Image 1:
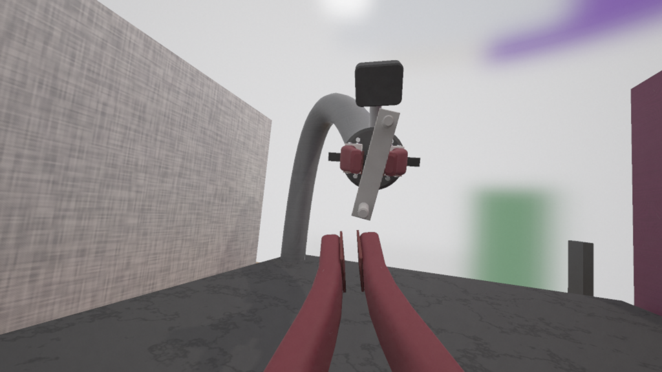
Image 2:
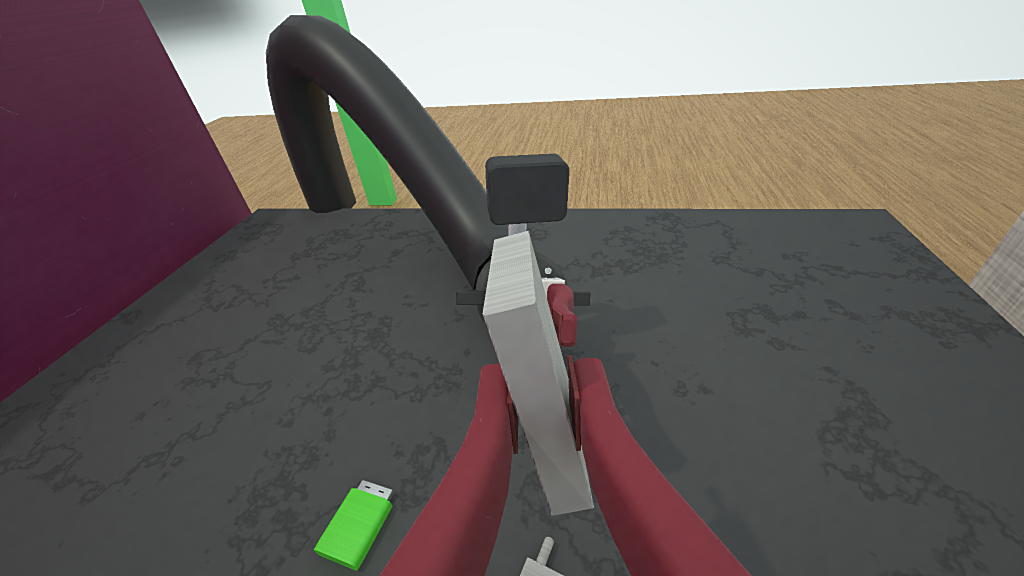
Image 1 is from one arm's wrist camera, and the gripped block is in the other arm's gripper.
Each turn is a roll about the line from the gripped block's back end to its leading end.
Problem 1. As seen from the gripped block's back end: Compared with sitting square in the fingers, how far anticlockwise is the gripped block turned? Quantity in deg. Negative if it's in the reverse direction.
10.5

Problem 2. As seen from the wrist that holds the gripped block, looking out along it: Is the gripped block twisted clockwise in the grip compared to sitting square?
no

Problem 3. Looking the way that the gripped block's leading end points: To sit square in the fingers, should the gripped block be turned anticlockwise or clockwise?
clockwise

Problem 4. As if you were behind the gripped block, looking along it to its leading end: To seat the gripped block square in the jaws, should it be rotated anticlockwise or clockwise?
clockwise
